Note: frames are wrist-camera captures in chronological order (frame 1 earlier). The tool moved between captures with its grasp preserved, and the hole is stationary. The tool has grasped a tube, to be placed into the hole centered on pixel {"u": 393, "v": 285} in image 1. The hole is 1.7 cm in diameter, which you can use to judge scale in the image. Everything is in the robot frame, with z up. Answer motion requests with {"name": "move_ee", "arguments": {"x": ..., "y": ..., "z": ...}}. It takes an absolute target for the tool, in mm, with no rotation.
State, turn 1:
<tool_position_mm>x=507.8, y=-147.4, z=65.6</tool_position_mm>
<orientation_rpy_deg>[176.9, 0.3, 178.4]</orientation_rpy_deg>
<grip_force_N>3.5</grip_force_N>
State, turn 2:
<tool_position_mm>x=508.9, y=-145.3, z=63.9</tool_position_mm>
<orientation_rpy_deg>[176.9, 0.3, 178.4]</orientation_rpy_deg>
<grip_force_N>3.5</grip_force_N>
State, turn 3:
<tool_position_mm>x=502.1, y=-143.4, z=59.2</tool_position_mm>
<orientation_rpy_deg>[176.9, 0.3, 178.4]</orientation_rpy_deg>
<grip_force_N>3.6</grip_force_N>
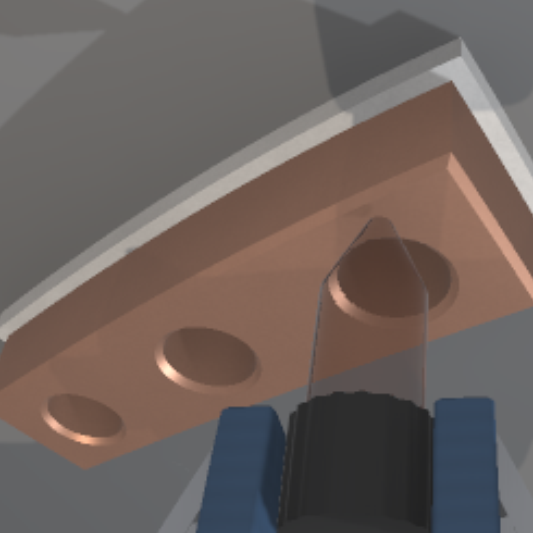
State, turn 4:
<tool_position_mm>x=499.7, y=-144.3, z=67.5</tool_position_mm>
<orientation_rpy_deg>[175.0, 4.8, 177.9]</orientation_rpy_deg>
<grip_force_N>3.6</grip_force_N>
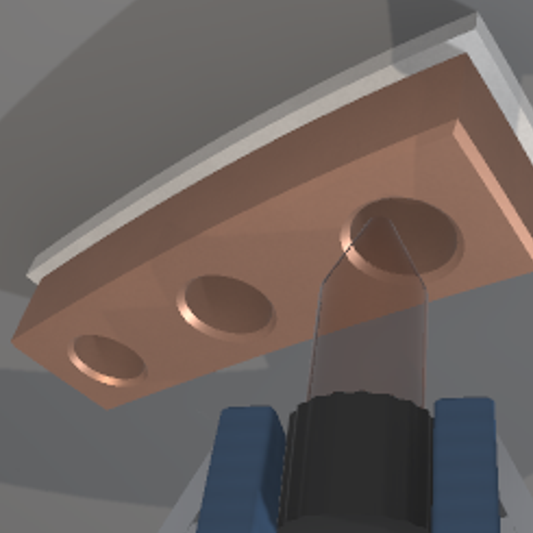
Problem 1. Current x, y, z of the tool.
x=499.7, y=-144.3, z=67.5
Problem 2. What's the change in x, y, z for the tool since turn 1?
x=-8.1, y=3.1, z=1.9
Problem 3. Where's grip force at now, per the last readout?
3.6 N
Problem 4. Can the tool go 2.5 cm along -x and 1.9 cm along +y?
{"name": "move_ee", "arguments": {"x": 474.7, "y": -125.3, "z": 67.5}}
